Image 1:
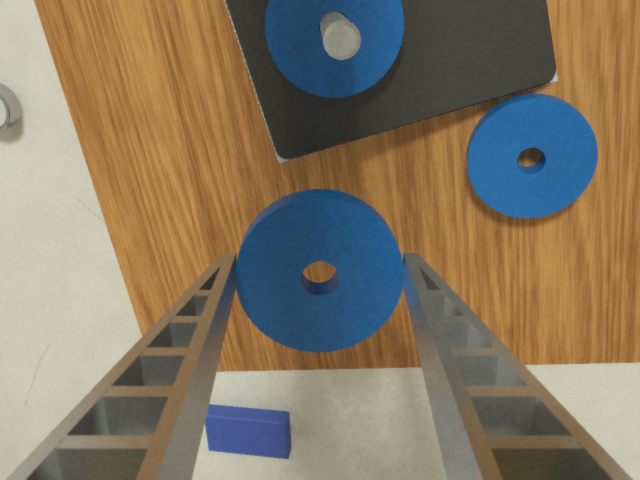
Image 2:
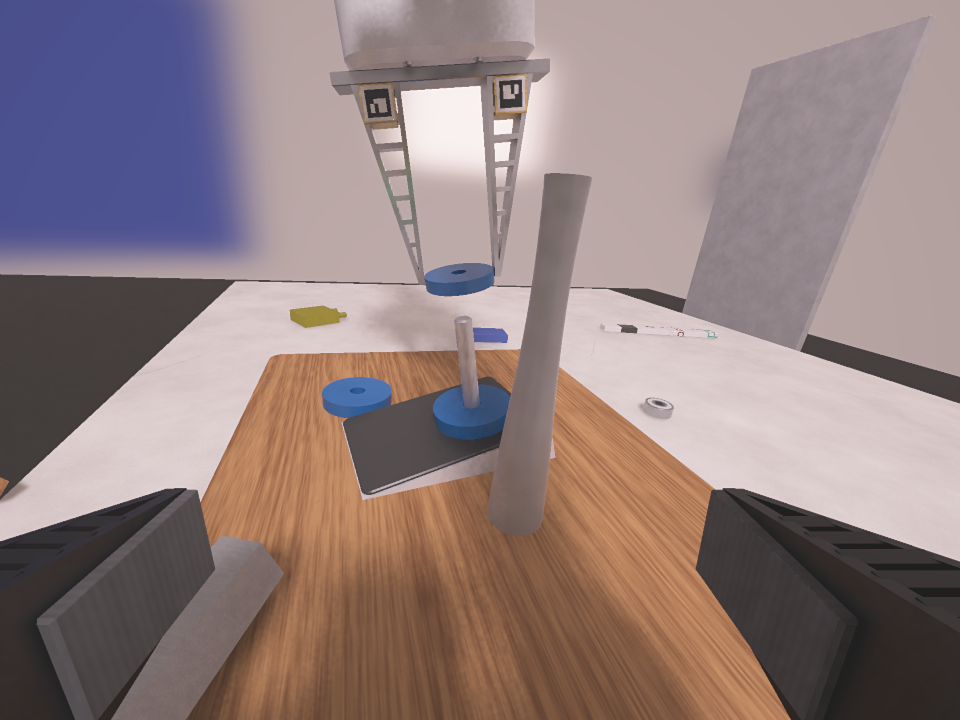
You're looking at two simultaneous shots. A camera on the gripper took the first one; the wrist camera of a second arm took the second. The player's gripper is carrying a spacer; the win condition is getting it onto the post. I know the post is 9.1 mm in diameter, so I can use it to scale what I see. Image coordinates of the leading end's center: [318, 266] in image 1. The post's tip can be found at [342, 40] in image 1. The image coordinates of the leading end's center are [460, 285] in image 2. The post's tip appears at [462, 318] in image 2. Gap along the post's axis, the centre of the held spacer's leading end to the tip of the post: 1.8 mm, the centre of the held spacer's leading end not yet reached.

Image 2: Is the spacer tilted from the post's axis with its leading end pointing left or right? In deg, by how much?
1 deg right
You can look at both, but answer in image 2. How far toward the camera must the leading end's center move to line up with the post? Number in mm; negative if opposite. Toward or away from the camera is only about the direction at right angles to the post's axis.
+59.2
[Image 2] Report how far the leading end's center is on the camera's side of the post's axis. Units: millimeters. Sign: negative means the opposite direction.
-59.2
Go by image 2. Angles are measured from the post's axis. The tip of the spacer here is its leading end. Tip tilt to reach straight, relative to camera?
2° toward the camera.
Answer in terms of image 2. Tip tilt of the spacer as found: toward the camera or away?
As found, the tip is tilted 2° away from the camera.
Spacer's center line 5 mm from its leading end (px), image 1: [319, 273]
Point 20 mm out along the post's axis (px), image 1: [346, 48]
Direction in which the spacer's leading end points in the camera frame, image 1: [-0.04, -0.35, 0.94]
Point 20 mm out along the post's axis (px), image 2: [458, 279]
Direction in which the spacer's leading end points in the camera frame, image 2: [0.11, 0.88, 0.46]
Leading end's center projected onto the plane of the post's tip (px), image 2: [460, 287]
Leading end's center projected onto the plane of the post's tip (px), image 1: [318, 263]
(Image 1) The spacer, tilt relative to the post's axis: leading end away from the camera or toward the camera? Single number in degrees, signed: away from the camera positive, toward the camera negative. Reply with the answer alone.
+2
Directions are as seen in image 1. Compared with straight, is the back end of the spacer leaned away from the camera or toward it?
Toward the camera
